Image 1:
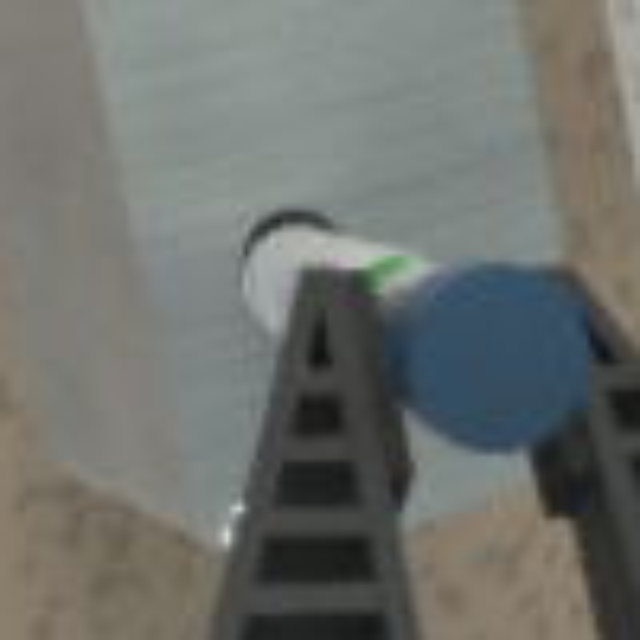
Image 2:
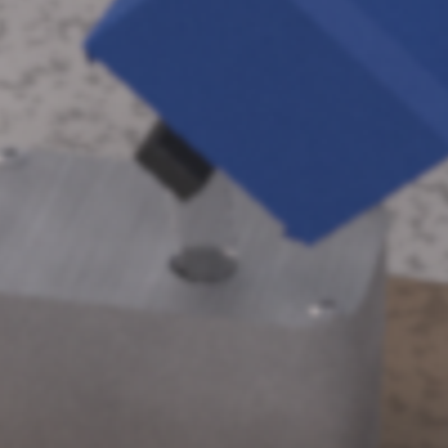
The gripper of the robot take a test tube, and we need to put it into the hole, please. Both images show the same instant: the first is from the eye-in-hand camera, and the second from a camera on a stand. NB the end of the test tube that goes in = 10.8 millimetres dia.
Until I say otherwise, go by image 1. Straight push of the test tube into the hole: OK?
Not yet. Swing the test tube's rear end 3° toward the top of the picture and 14° further from the camera, pivoting on its tip. Shift the test tube 1.2 mm toward the top of the picture and 0.6 mm further from the camera. Then push it straight in.
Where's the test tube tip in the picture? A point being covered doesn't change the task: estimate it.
[294, 279]
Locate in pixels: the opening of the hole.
[295, 267]
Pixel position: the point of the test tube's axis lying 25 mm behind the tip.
[353, 302]
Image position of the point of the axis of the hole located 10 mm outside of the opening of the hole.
[341, 274]
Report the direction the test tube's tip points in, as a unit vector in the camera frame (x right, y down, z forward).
[0.00, -0.07, 1.00]
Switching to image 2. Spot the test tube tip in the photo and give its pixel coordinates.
[207, 260]
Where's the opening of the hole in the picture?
[203, 263]
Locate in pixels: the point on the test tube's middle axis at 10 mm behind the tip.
[202, 221]
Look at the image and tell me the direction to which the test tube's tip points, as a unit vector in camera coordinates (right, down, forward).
[-0.01, 0.74, 0.67]
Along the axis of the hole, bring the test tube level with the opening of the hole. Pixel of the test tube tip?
[207, 266]
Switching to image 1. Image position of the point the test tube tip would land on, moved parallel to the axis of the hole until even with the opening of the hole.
[288, 278]
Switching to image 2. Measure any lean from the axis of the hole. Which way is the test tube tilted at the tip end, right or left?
Right
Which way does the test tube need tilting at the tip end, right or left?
Left
